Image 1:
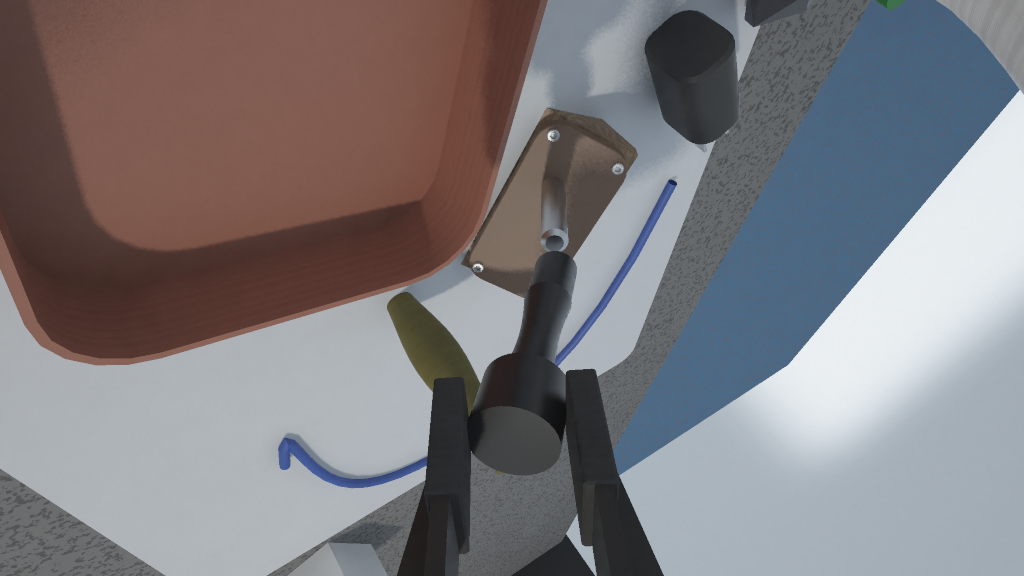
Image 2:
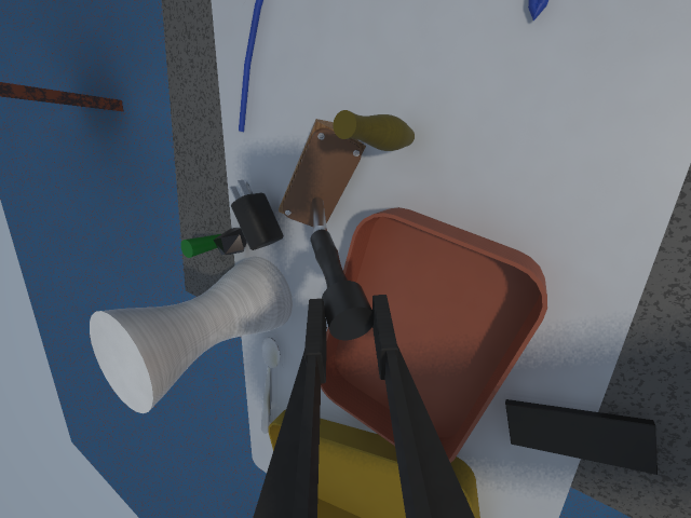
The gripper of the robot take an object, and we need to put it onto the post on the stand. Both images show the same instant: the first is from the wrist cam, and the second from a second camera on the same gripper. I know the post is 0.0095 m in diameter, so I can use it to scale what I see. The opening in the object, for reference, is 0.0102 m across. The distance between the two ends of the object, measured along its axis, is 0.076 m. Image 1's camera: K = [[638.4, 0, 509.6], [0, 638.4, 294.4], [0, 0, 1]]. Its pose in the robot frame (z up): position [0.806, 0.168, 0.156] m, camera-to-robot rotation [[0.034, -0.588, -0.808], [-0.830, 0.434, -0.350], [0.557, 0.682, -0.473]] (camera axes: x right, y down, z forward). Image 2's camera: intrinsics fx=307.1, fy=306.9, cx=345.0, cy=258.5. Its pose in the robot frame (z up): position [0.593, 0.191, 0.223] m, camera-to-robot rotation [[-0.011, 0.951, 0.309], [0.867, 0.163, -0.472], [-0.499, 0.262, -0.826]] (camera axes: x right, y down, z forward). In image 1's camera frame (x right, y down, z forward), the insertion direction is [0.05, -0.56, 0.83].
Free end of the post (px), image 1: [554, 243]
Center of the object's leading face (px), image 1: [556, 268]
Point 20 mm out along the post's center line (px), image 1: [555, 274]
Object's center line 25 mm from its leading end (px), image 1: [544, 313]
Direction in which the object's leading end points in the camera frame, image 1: [0.19, -0.56, 0.81]
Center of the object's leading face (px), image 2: [320, 238]
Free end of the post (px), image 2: [320, 232]
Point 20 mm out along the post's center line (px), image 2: [322, 249]
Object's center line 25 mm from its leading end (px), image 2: [328, 260]
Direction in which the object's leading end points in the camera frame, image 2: [-0.26, -0.59, 0.77]
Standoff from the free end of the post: 11.6 mm
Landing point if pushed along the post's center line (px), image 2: [319, 228]
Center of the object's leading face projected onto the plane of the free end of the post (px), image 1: [555, 250]

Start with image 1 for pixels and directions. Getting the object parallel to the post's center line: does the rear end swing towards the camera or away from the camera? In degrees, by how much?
0°

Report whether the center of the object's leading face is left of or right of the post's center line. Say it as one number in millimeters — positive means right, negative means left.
0.3

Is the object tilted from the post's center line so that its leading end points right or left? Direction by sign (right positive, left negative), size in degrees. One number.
8

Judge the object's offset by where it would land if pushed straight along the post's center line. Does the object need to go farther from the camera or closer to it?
Closer to the camera, by 2.9 mm.

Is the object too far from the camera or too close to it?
Too far from the camera, by 2.9 mm.
